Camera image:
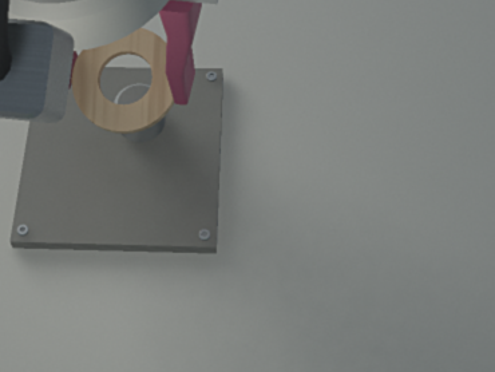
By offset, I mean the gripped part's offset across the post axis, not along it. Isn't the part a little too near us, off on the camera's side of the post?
No

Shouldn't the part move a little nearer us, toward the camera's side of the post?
Yes

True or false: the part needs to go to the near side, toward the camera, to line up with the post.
True

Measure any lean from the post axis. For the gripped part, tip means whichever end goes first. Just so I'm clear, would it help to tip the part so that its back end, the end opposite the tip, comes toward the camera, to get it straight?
No

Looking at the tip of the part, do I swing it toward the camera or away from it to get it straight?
Toward

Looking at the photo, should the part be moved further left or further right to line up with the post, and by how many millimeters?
Further right, 3 mm

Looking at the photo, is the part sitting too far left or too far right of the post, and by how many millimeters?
Too far left, 3 mm

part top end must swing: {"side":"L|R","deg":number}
{"side":"R","deg":7}
